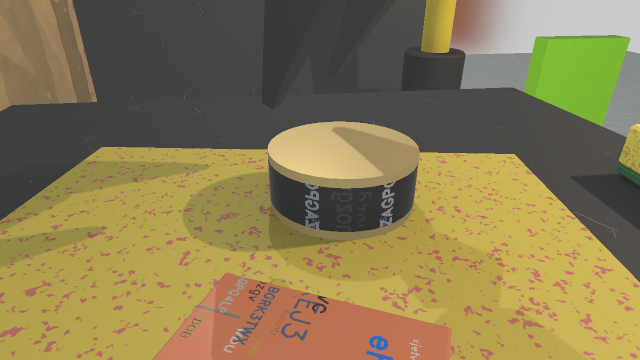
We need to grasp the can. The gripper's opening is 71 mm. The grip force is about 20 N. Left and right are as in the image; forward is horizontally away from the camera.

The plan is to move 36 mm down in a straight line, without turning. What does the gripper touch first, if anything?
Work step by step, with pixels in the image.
Path of the gripper's tip: (305, 88) to (306, 146)
Height above the table: 63 mm to 27 mm
After 28 mm, a finger hits the can at (280, 157).
Answer: The can
